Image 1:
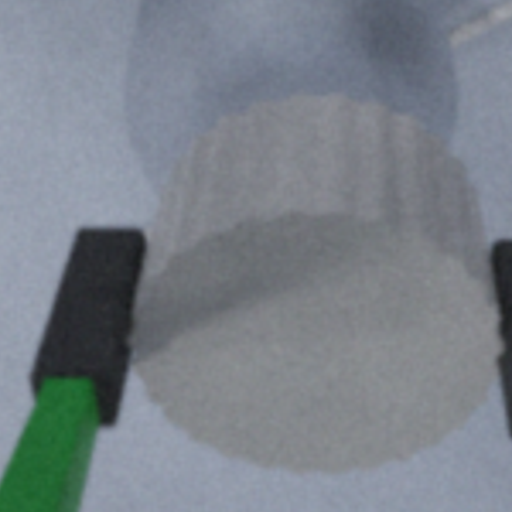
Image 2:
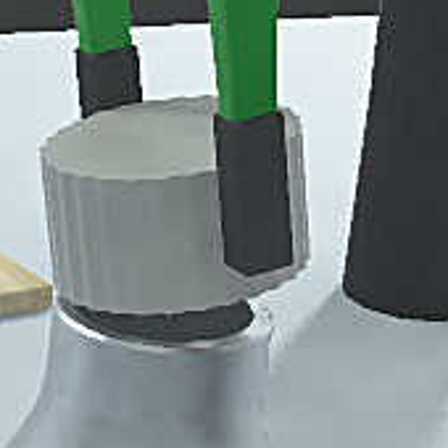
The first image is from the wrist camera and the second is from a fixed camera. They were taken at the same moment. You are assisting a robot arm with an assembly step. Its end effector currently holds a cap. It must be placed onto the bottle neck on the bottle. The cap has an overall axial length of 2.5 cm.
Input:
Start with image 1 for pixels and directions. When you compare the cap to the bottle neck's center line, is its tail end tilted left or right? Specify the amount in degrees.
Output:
left, 7°
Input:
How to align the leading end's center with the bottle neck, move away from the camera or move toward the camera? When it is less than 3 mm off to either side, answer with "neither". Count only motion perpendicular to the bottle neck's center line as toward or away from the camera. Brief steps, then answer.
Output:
Image 1: leading end at (319, 232), bottle neck at (313, 222)
Image 2: leading end at (180, 267), bottle neck at (163, 307)
Let g be the gap along the axis, d the offset away from image 1's camera, and s the offset to the right in image 1
s ≈ 0.6 mm
In image 1 it looks 1.6 mm out along the axis: 0.49 g + 0.87 d = 1.6
In image 2 it looks 7.4 mm out along the axis: 0.93 g - 0.23 d - 0.28 s = 7.4
Solving: g = 7.5 mm, d = -2.4 mm
Final answer: neither
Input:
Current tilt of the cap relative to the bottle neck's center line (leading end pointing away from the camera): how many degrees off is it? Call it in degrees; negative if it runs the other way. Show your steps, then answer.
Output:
If it were straight, the cap would be seen about 30° from end-on
It's seen about 39° from end-on
Its tail end leans 39 - 30 = 9° away from the camera, so its leading end points toward the camera
Final answer: -9
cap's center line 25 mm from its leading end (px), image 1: (315, 357)
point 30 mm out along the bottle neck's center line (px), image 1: (332, 335)
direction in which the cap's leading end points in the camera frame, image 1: [0.03, -0.63, 0.77]
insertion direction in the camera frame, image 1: [-0.08, -0.49, 0.87]
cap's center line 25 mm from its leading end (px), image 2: (169, 137)
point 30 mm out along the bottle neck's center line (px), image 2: (183, 151)
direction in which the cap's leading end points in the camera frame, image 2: [0.16, 0.87, 0.47]
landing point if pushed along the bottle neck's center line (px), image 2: (175, 306)
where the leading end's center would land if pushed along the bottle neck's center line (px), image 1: (314, 208)
